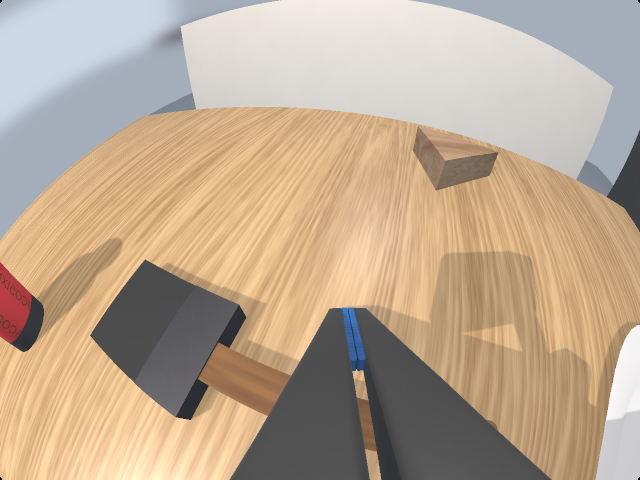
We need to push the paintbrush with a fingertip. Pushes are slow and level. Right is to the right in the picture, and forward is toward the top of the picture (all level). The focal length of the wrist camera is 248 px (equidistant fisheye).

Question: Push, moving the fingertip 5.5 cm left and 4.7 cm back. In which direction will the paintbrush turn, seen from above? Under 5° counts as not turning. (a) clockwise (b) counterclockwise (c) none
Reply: a
